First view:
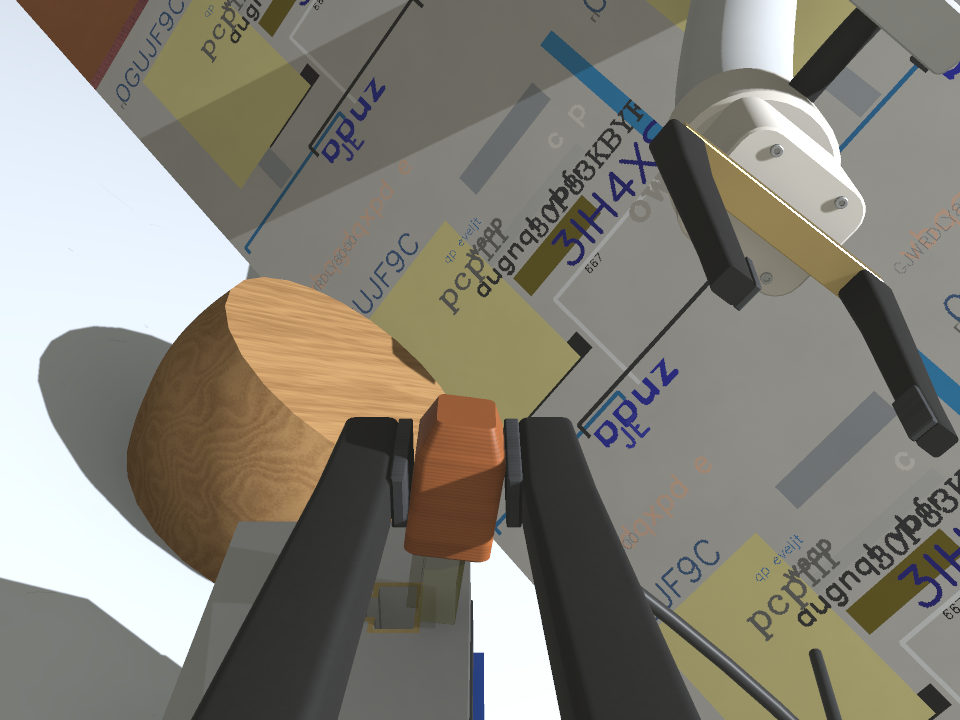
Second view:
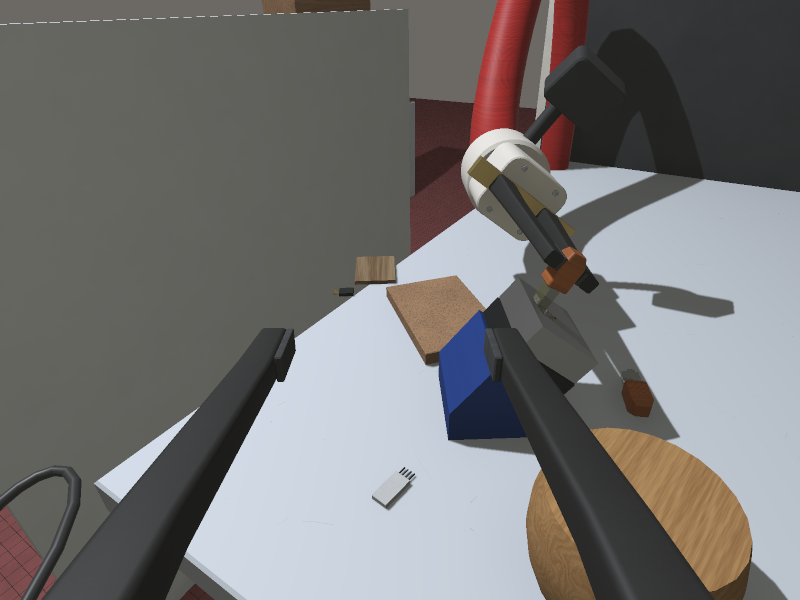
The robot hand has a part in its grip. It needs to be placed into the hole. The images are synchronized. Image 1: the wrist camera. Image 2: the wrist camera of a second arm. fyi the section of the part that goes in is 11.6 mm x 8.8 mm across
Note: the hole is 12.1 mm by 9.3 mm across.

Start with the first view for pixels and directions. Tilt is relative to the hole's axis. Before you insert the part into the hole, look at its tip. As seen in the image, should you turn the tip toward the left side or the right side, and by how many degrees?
The right side, 8 degrees
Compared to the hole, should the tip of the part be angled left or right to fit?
Right.
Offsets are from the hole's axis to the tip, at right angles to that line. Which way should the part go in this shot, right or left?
It should go left.
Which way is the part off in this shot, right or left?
It's off to the right.
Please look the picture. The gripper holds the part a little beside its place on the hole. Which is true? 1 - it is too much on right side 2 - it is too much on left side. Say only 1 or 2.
1
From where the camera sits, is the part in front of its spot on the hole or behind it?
in front
